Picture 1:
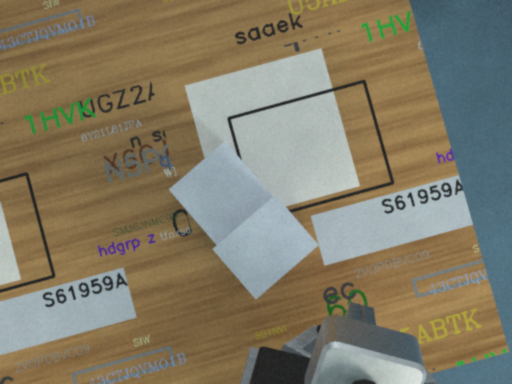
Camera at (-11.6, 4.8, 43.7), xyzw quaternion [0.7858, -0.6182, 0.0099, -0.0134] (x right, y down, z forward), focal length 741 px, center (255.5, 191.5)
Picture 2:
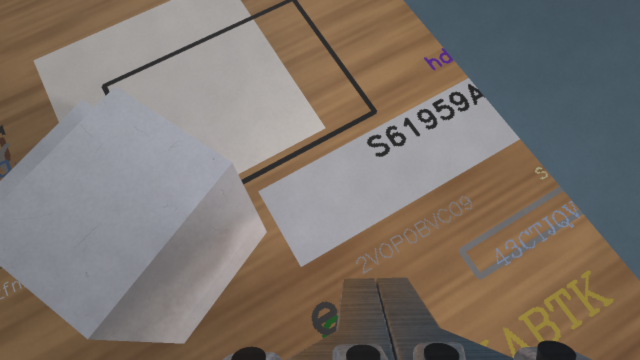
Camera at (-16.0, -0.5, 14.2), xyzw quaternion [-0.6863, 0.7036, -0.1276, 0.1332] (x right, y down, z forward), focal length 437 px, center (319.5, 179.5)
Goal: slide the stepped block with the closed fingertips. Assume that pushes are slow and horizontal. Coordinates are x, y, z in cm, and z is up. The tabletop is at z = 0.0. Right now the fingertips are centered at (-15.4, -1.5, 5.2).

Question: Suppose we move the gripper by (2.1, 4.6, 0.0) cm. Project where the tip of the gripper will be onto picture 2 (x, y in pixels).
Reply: (157, 217)

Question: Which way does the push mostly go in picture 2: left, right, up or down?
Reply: left

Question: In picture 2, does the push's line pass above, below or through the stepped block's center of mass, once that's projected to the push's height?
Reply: Through it

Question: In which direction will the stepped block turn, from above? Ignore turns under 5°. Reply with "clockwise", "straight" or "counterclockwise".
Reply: straight

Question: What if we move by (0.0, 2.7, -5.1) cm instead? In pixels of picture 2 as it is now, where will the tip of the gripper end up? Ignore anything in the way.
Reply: (268, 328)

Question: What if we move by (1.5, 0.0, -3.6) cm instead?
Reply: (358, 267)

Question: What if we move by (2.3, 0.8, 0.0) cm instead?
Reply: (331, 202)

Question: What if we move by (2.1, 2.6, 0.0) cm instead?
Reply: (250, 213)

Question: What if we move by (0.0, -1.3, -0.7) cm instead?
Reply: (433, 314)

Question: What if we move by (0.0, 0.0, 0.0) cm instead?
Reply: (375, 313)
